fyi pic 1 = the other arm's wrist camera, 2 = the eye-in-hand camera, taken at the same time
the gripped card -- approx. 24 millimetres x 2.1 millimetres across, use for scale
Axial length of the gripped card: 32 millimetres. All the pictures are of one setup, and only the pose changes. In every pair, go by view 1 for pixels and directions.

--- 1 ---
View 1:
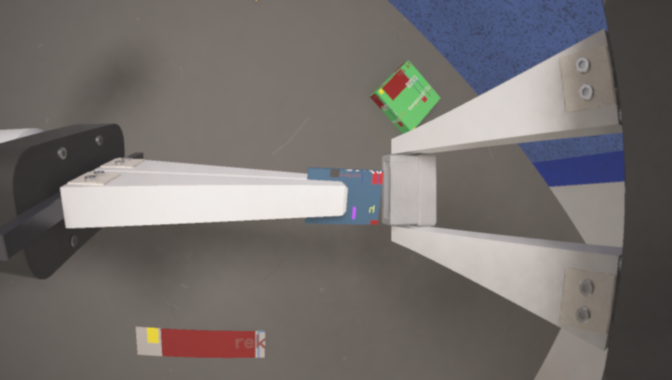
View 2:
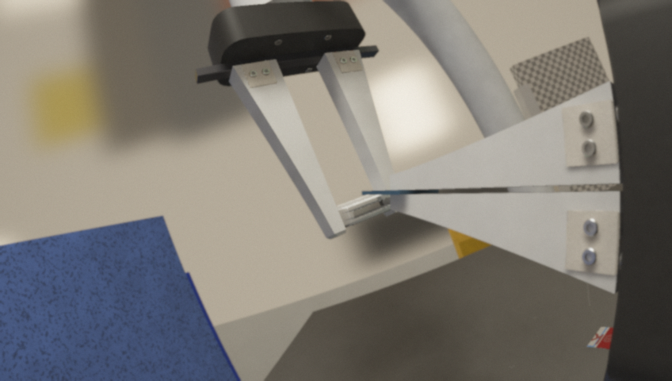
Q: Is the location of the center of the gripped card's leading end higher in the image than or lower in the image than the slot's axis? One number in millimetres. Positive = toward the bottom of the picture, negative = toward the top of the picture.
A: 3
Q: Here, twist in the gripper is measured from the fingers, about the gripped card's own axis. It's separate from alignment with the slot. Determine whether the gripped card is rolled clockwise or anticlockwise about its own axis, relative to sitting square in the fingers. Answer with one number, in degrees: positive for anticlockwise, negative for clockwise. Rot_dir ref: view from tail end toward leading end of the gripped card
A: 0
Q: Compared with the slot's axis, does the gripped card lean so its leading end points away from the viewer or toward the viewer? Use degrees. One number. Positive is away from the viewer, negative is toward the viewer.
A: -7
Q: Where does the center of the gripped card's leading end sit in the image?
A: [380, 197]
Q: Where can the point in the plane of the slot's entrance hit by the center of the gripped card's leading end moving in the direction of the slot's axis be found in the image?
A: [392, 197]

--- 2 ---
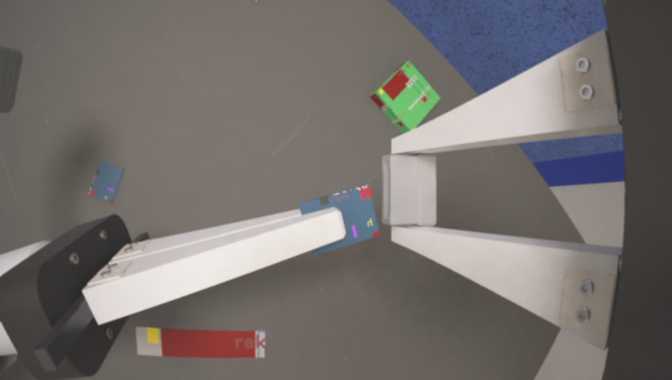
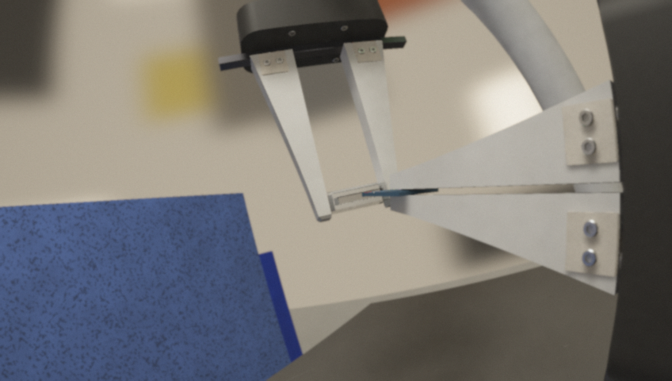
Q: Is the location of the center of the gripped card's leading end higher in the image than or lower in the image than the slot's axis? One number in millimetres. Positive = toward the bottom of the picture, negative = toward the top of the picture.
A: 9
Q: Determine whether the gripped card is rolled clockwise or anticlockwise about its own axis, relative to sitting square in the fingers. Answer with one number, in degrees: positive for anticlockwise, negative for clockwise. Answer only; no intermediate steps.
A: 4
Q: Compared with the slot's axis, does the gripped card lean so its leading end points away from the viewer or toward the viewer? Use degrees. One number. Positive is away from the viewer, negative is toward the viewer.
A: -8
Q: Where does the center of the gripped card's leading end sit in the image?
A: [373, 209]
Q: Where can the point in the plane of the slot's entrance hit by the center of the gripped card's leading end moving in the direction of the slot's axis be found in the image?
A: [385, 209]

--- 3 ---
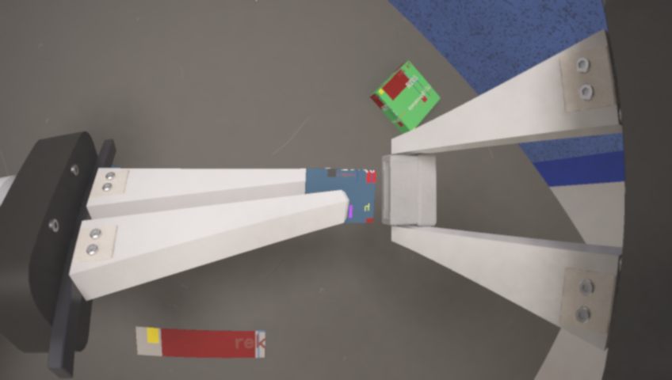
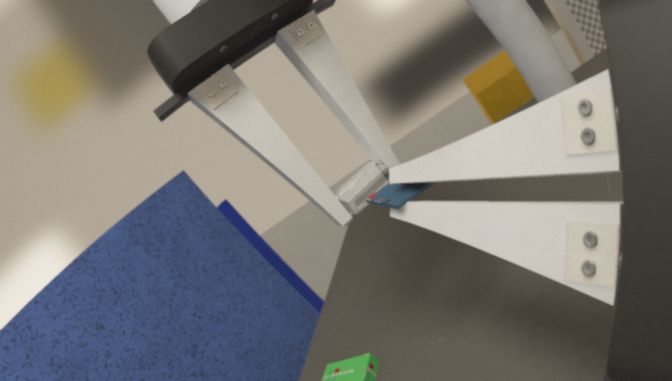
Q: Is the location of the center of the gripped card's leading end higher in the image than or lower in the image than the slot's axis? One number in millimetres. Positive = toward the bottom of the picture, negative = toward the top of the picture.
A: 3
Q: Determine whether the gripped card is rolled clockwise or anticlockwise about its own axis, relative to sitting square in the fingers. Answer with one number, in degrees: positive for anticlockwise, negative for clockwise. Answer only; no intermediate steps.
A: 30
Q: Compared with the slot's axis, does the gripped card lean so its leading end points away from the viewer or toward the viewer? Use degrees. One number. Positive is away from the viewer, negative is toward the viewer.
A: 0
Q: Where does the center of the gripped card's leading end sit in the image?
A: [373, 196]
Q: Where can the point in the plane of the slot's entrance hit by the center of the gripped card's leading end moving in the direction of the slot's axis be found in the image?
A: [384, 196]

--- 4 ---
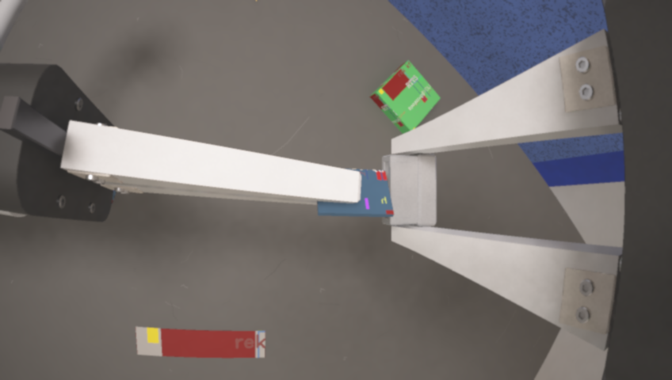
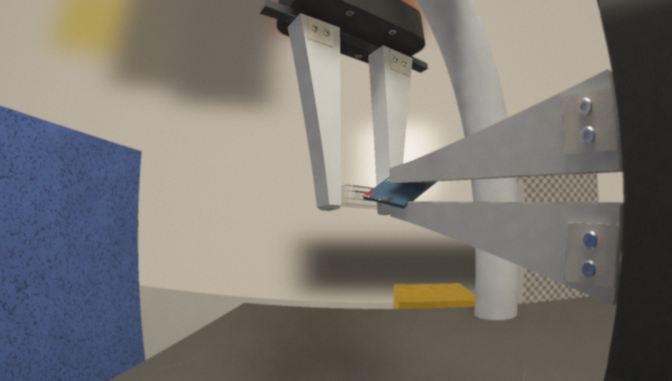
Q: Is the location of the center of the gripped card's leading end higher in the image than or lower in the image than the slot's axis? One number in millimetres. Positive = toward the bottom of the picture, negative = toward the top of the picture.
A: 1
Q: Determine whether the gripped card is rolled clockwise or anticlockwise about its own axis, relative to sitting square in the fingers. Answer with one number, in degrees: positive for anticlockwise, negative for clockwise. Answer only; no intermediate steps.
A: 30
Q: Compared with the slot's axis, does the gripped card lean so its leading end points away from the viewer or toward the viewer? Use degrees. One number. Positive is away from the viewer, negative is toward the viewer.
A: -7
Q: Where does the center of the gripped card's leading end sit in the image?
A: [389, 192]
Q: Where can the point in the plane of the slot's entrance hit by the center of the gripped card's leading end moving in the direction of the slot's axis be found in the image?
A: [392, 192]
